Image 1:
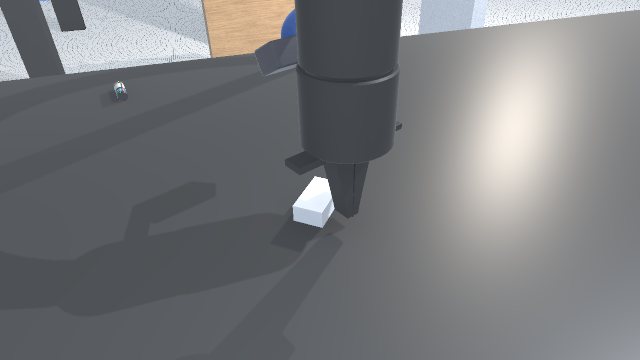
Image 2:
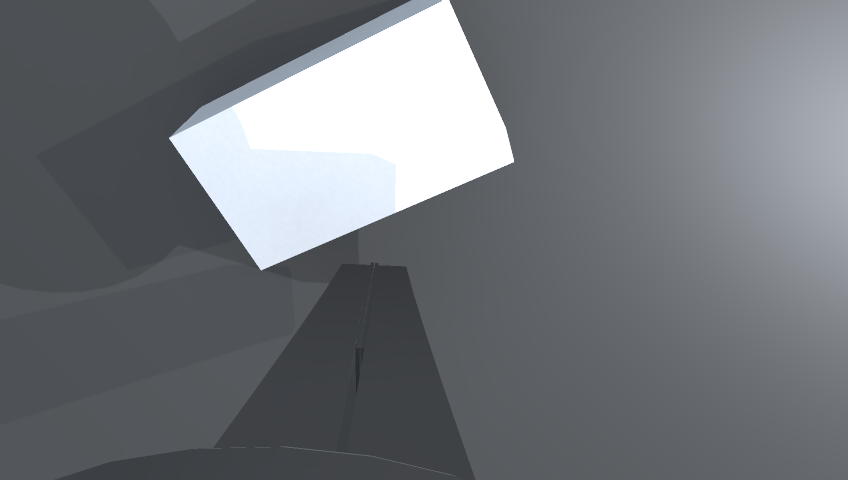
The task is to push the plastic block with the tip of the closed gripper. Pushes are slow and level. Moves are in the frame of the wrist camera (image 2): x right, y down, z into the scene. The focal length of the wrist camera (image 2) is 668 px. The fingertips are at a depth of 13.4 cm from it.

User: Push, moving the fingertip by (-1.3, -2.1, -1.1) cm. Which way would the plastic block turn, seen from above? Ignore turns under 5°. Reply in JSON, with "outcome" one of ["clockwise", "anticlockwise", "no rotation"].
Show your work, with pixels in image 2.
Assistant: The push goes from (374, 300) to (296, 191).
In image 2, it goes mostly up.
The center of mass is at (348, 132). Projected to the push's height, it's at (345, 140).
The push's line passes left of the center of mass.
Pushing up, left of the center of mass, turns it clockwise.
Answer: {"outcome": "clockwise"}

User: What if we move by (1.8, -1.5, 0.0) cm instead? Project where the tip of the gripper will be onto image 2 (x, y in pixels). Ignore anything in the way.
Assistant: (464, 224)

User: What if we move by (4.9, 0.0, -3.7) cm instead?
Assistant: (691, 323)
